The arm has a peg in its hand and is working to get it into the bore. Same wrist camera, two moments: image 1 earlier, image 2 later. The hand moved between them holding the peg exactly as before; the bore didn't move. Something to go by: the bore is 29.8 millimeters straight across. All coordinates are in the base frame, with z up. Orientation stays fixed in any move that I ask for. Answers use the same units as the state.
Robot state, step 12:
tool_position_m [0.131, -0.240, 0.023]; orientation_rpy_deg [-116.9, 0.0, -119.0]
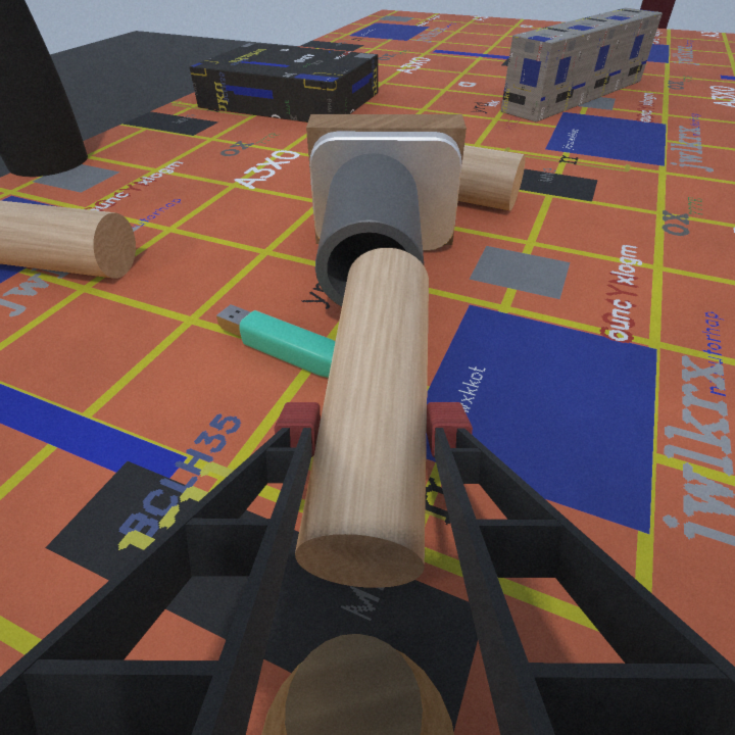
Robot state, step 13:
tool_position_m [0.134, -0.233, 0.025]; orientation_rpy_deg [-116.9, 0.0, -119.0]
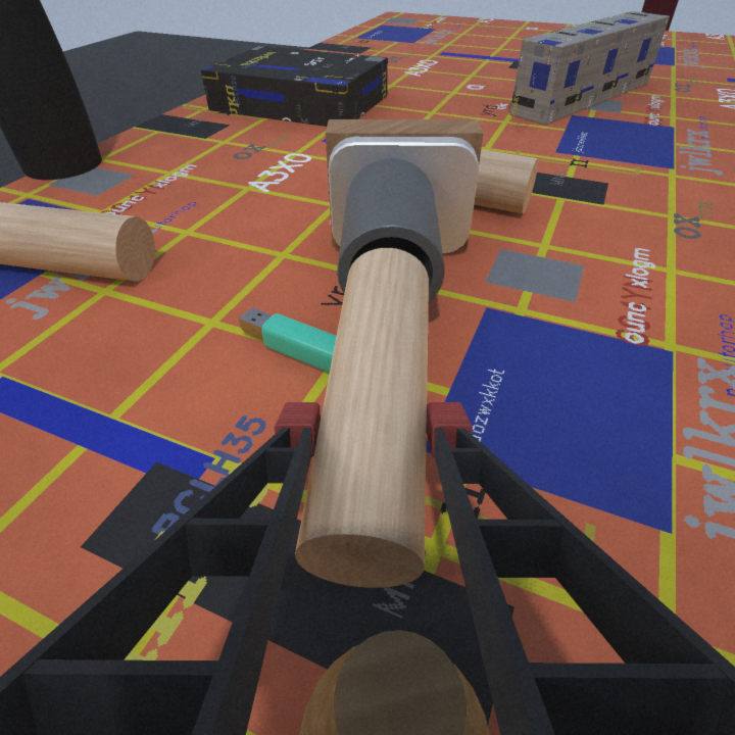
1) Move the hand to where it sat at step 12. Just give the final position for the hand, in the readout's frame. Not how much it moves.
[0.131, -0.240, 0.023]
